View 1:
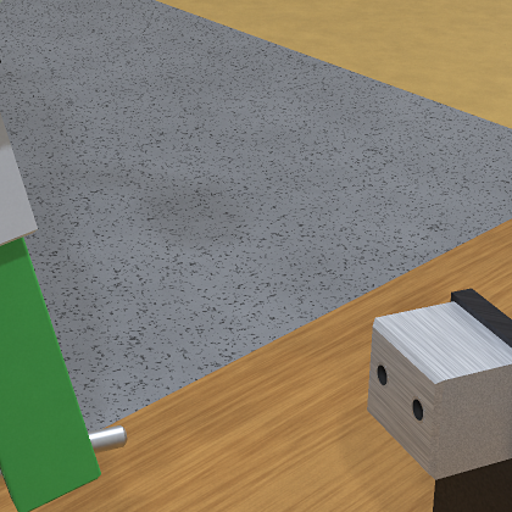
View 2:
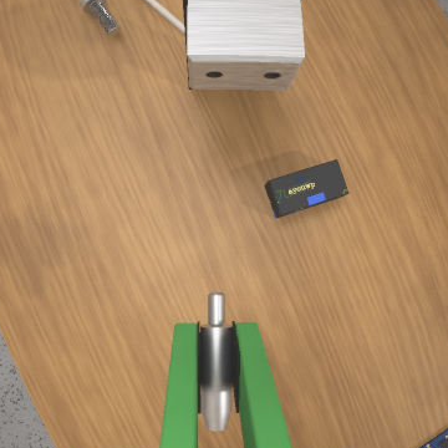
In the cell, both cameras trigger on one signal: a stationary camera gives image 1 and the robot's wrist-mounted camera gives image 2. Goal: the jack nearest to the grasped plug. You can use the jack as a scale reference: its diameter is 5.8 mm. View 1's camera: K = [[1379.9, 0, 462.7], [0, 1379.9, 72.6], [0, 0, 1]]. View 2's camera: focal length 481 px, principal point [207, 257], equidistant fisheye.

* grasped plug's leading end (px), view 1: [124, 435]
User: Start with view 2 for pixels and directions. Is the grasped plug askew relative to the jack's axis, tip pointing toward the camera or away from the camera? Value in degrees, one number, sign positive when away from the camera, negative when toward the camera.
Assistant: 0
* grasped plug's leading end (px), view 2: [216, 292]
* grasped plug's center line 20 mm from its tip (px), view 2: [216, 352]
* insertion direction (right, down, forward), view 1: [0.85, -0.09, 0.52]
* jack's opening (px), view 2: [214, 74]
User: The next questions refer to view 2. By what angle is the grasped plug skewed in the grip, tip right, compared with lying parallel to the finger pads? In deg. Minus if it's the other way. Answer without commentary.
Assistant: 0
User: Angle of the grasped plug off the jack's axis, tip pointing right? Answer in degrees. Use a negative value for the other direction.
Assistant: 0
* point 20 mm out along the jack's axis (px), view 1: [317, 390]
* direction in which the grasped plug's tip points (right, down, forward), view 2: [0.00, -1.00, 0.01]
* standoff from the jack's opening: 73.9 mm
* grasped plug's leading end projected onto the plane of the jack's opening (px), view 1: [382, 375]
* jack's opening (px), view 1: [382, 375]
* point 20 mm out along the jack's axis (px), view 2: [214, 129]
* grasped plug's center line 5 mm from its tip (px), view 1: [105, 439]
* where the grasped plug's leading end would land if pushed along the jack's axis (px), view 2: [214, 74]
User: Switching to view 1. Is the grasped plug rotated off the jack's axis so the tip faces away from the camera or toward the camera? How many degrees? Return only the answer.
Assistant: 0°
